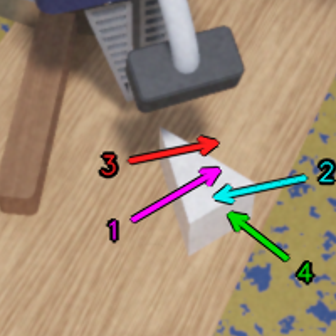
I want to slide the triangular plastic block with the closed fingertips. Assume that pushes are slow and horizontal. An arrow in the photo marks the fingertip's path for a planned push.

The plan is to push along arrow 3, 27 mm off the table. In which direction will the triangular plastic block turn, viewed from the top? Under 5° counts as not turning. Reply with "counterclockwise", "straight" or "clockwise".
clockwise
